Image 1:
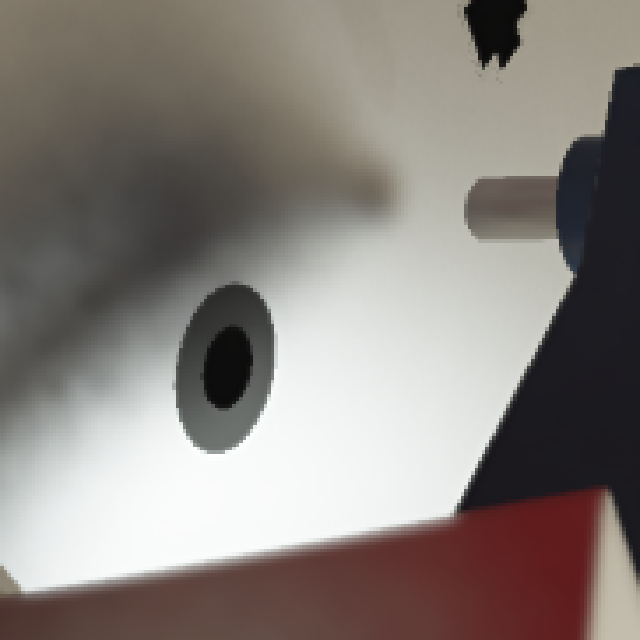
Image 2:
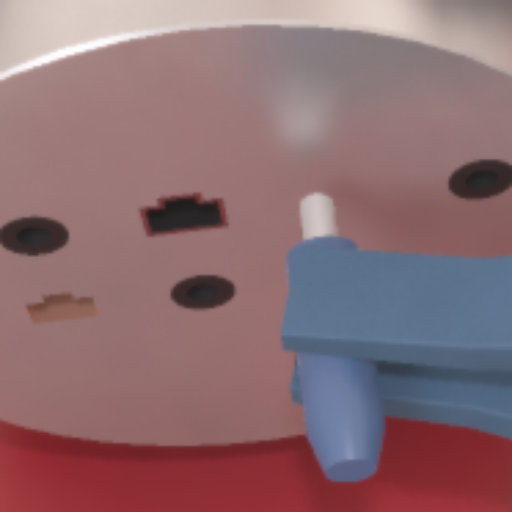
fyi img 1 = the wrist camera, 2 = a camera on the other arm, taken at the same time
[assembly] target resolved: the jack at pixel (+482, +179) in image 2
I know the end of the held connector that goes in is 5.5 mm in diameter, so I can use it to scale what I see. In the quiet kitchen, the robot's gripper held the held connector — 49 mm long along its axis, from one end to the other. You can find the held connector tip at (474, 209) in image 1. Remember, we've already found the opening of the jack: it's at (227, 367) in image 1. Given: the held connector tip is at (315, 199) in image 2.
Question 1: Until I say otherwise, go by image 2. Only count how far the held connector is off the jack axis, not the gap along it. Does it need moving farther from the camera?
Yes.
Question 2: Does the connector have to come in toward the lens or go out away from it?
out
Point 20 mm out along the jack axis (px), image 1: (468, 370)
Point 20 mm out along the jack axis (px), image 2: (500, 280)
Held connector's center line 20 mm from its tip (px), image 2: (329, 304)
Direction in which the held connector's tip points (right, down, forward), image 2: [-0.14, -0.88, 0.46]
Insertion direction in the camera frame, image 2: [-0.14, -0.88, 0.46]
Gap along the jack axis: 5 mm
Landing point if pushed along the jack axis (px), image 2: (312, 173)
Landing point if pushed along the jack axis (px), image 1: (424, 210)
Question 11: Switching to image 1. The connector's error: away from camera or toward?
Away from the camera.
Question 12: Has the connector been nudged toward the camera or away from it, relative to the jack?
Away from it
